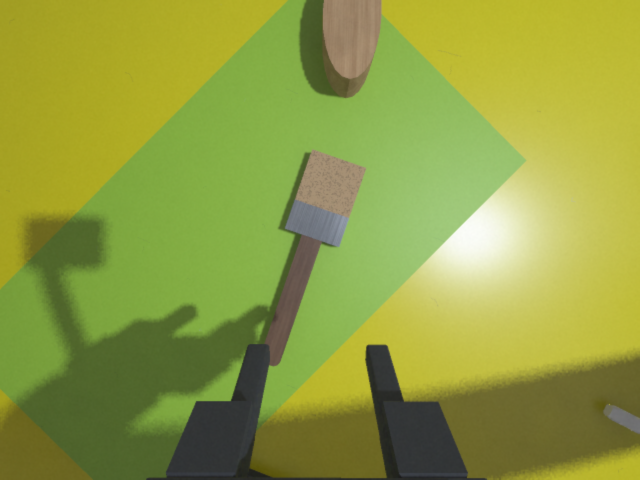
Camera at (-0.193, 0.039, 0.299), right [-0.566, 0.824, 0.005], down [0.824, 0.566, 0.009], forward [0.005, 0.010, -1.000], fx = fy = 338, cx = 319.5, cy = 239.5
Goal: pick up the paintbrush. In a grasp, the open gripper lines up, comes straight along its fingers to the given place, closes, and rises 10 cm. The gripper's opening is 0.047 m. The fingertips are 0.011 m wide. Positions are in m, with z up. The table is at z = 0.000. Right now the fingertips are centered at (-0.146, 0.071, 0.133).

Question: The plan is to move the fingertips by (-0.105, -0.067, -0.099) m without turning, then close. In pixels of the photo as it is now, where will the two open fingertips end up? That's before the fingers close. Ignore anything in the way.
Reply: (293, 150) and (353, 150)

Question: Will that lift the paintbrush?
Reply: No.

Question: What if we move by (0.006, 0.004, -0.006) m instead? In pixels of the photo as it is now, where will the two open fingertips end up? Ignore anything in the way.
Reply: (271, 362) and (363, 362)

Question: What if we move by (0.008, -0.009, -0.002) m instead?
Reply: (246, 354) and (341, 354)

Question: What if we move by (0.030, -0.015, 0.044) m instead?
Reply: (170, 440) and (300, 441)

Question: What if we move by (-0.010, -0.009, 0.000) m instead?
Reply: (265, 326) and (361, 326)

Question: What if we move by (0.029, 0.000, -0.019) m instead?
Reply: (245, 383) and (331, 383)

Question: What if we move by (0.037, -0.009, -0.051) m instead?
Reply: (237, 365) and (310, 365)

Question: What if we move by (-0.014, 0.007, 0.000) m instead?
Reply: (298, 336) and (393, 337)
